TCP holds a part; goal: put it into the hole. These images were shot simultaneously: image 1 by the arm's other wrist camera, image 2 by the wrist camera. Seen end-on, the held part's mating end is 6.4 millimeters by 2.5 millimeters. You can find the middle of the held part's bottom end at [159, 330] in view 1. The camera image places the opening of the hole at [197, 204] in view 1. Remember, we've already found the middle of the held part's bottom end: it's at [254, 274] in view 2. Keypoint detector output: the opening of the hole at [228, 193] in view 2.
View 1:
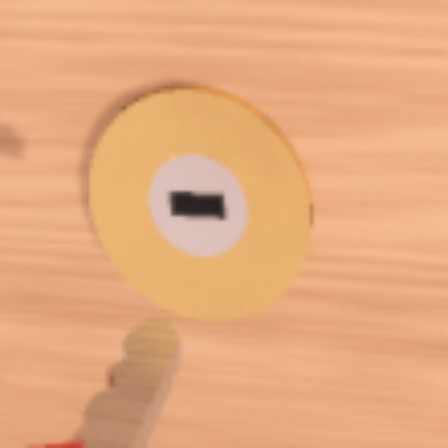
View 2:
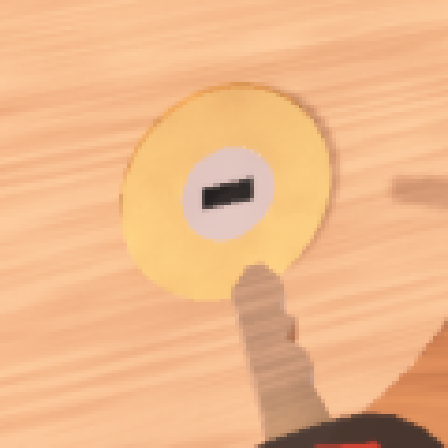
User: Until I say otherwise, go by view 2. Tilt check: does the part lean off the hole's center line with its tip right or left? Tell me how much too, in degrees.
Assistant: Left, 1°

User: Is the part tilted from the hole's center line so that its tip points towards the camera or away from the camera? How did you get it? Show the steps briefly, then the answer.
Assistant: If it were straight, the part would be seen about 33° from end-on
It's seen about 40° from end-on
Its tail end leans 40 - 33 = 7° away from the camera, so its tip points towards the camera
Answer: Towards

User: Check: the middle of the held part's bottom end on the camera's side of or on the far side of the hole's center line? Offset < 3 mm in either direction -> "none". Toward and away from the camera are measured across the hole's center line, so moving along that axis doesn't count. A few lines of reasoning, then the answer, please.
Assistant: View 2: tip at [254, 274], hole at [228, 193]
View 1: tip at [159, 330], hole at [197, 204]
Let g be the gap along the axis, d the offset away from view 2's camera, and s the offset to the right in view 2
s ≈ 0.7 mm
In view 2 it looks 8.9 mm out along the axis: 0.5 g + 0.86 d = 8.9
In view 1 it looks 12.4 mm out along the axis: 0.53 g - 0.71 d + 0.46 s = 12.4
Solving: g = 20.6 mm, d = -1.6 mm
Answer: none
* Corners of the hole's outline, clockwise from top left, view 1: [168, 190], [224, 193], [226, 219], [170, 215]
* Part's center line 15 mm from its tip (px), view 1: [117, 419]
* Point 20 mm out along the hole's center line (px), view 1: [162, 311]
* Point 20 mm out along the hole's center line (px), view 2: [250, 286]
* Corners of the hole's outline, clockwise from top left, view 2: [201, 187], [253, 176], [254, 199], [202, 210]
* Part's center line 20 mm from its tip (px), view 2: [295, 415]
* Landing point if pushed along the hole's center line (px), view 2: [230, 180]
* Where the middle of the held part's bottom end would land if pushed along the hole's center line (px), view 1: [195, 218]
